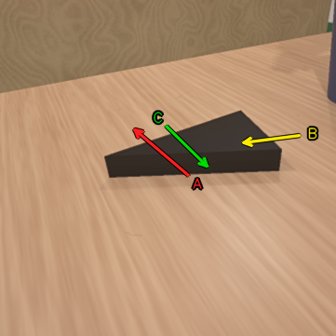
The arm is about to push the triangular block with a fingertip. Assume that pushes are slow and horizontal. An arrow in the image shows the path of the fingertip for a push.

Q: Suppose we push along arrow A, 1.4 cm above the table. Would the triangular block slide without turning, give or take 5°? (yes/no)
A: no
